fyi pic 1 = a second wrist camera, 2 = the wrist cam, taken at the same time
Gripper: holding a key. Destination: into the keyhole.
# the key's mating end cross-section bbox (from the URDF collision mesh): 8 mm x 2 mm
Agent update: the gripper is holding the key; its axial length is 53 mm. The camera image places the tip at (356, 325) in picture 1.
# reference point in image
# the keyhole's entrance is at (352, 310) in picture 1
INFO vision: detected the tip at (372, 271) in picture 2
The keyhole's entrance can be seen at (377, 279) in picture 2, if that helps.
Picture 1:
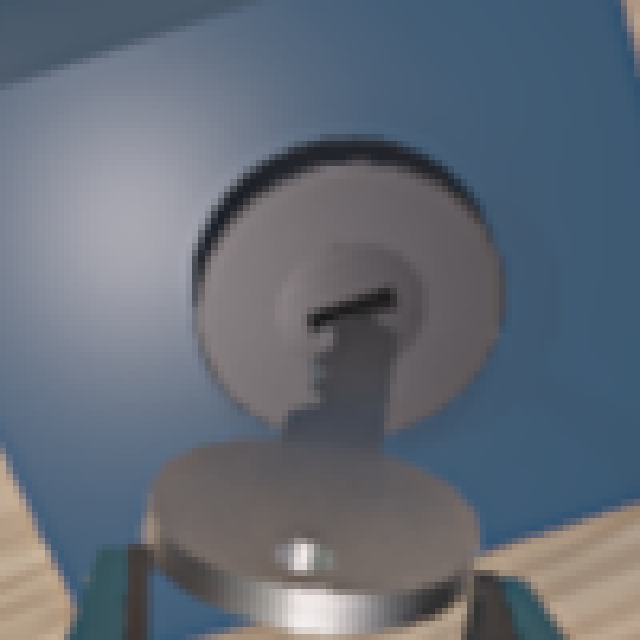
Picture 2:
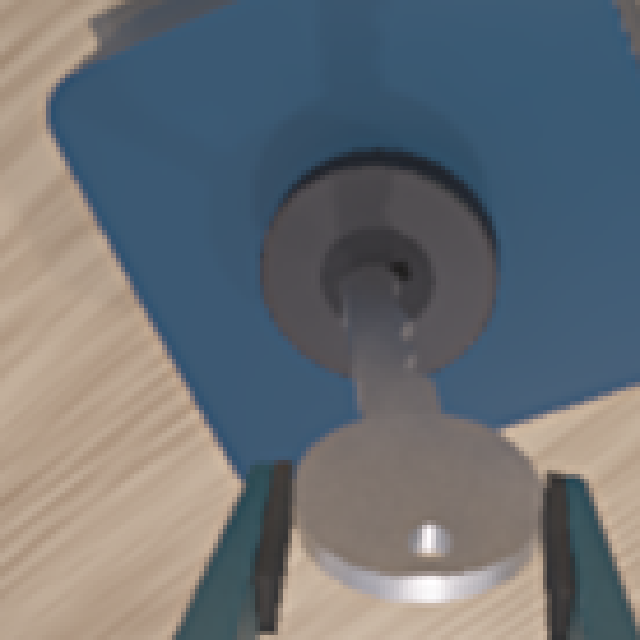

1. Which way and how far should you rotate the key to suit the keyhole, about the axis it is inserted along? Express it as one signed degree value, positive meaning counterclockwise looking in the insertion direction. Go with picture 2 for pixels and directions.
+24.8°
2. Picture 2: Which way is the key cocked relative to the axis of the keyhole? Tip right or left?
Left
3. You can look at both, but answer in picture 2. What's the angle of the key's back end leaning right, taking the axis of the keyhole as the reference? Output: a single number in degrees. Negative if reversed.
13.3
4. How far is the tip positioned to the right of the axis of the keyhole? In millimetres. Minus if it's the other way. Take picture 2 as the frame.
-0.8
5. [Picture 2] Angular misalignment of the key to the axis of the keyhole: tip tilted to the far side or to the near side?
Near side
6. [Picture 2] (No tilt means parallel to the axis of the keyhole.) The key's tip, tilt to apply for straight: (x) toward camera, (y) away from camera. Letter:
y
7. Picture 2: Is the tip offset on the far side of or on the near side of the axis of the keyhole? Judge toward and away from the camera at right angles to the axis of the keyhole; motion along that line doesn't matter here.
Near side
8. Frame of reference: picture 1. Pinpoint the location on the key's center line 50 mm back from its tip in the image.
(299, 585)
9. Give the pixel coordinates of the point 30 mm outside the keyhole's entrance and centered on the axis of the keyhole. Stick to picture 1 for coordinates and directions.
(396, 493)
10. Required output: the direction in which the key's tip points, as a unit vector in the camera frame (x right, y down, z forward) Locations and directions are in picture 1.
[0.17, -0.24, 0.96]
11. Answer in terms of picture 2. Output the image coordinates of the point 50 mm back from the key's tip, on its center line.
(431, 563)
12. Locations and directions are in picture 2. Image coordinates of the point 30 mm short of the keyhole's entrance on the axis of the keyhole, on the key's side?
(346, 405)
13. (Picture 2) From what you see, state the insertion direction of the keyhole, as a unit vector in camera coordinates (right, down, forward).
[0.05, -0.42, 0.91]
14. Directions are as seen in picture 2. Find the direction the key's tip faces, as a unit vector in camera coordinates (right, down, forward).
[-0.16, -0.53, 0.83]
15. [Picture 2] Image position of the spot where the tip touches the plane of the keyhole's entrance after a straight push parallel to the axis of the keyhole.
(372, 270)
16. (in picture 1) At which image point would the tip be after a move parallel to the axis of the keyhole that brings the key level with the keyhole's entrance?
(356, 322)
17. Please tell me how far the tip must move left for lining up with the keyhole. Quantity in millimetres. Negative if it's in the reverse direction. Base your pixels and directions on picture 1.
0.1
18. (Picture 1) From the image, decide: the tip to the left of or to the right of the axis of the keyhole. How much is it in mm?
Right, 0.1 mm
